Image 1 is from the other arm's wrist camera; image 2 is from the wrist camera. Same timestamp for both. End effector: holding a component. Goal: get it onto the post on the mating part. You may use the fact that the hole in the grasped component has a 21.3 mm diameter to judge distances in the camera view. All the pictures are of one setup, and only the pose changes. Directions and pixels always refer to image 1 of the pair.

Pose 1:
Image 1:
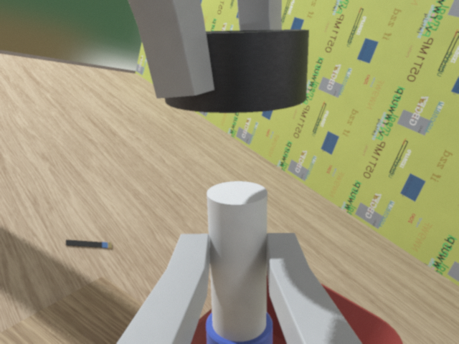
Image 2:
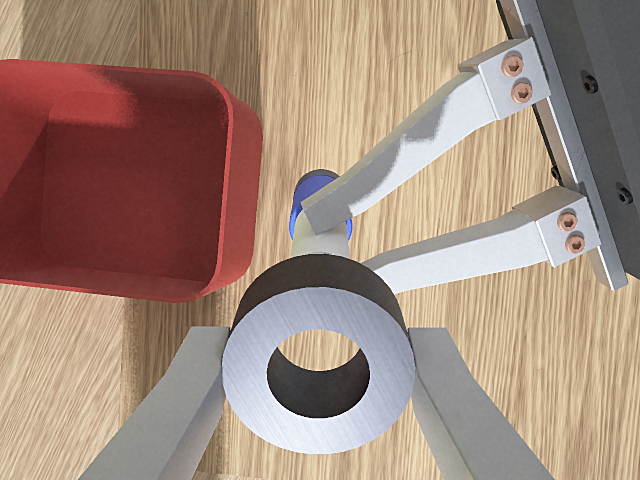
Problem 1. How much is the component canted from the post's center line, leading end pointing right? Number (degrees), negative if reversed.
0
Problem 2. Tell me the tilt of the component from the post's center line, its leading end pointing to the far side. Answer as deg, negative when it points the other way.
0
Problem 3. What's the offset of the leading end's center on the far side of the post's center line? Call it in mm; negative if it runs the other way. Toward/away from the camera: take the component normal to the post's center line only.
0.0
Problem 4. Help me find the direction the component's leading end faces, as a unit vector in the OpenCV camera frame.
[0.02, 0.94, 0.34]

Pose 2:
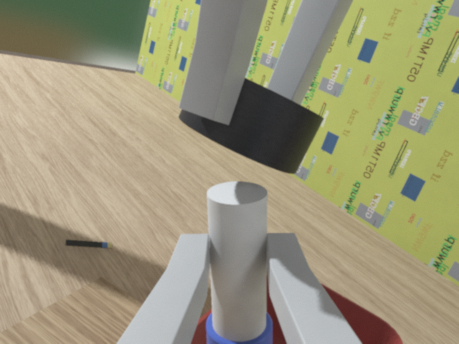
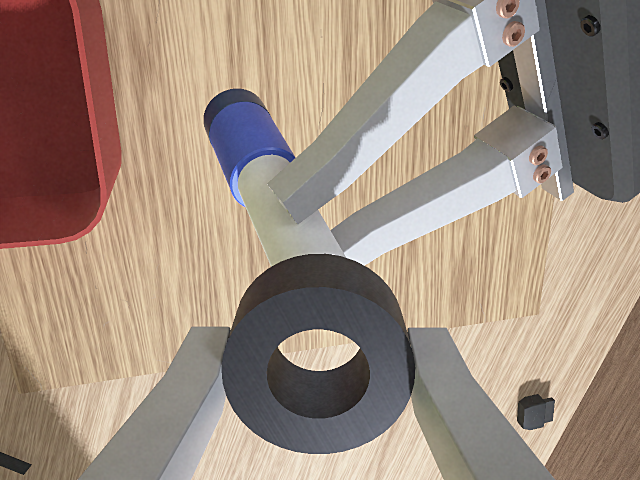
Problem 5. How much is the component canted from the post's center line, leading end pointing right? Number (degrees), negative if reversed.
-27
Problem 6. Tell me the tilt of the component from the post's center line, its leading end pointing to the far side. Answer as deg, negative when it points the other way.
-9
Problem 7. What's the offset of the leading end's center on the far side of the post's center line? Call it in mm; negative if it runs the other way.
+5.1
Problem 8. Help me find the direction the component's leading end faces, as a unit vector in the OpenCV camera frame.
[-0.43, 0.89, 0.17]
